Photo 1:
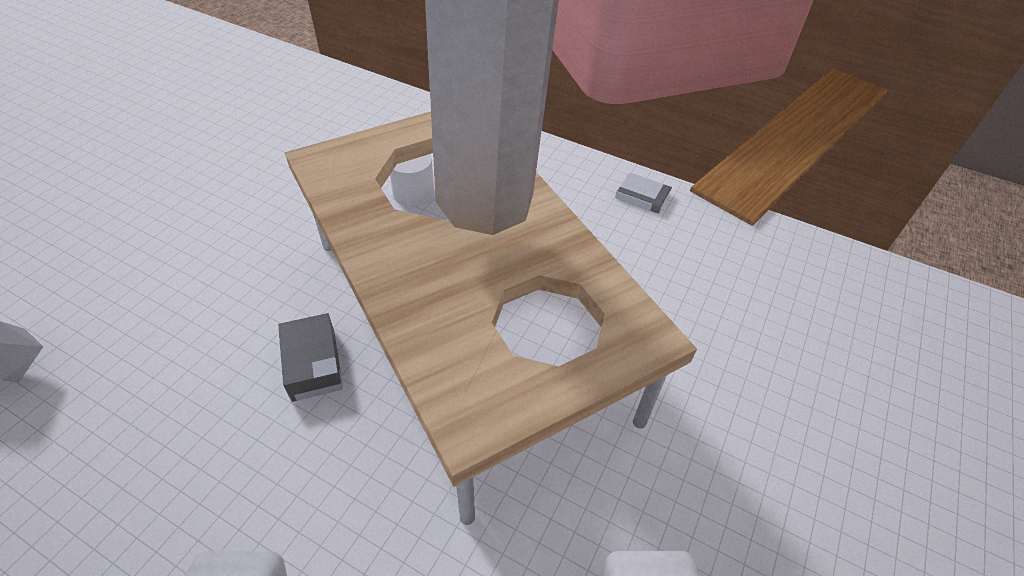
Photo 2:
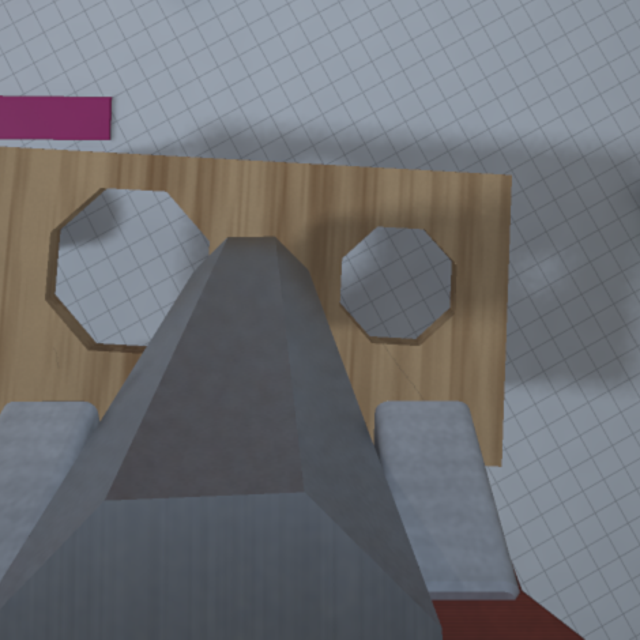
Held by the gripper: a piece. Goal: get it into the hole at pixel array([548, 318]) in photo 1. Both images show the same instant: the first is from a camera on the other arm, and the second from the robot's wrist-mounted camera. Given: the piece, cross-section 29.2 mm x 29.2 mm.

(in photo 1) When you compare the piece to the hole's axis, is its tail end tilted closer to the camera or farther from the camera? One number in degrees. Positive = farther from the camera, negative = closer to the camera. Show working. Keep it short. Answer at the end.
Tip at (485, 198)
50 mm back along its center line: (490, 58)
If it were straight, that would be at (484, 50)
The difference has a component of 7.2 px closer to the camera
At about 2.01 px/mm, that's 7.2 / 2.01 = 3.6 mm
Its tail end leans asin(3.6 / 50) = 4° that way, so its tip points farther from the camera
So: -4

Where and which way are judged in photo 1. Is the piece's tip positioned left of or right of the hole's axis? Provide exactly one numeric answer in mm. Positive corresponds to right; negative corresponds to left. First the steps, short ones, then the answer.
Tip at (485, 198), hole at (548, 318)
Gap along the axis ≈ 17.9 mm
Pushed straight in, it lands at (485, 237)
Its miss has a component of 67.2 px left
Scale that way ≈ 3.07 px/mm
Offset = 67.2 / 3.07 = 21.9 mm
So: -21.9

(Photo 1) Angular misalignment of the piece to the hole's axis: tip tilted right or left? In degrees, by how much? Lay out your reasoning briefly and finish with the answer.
Tip at (485, 198)
50 mm back along its center line: (490, 58)
If it were straight, that would be at (484, 50)
The difference has a component of 7.8 px right
At about 3.91 px/mm, that's 7.8 / 3.91 = 2.0 mm
Its tail end leans asin(2.0 / 50) = 2° that way, so its tip points left
So: 2° left

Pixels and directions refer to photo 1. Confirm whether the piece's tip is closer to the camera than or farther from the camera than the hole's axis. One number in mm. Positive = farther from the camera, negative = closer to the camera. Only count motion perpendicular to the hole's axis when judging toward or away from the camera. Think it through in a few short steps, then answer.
Photo 1: tip at (485, 198), hole at (548, 318)
Photo 2: tip at (251, 294), hole at (398, 286)
Let g be the gap along the axis, d the offset away from photo 1's camera, and s the offset to the right in photo 1
s ≈ -21.9 mm
In photo 1 it looks 35.5 mm out along the axis: 0.61 g + 0.79 d + 0.08 s = 35.5
In photo 2 it looks -18.1 mm out along the axis: 0.22 g - 0.9 d - 0.37 s = -18.1
Solving: g = 17.7 mm, d = 33.5 mm
So: 33.5
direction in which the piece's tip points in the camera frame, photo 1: [-0.08, 0.59, 0.80]
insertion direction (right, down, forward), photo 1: [-0.04, 0.65, 0.76]
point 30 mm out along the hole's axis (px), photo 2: (414, 310)
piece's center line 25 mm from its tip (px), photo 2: (248, 319)
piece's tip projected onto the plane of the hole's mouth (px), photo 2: (257, 281)
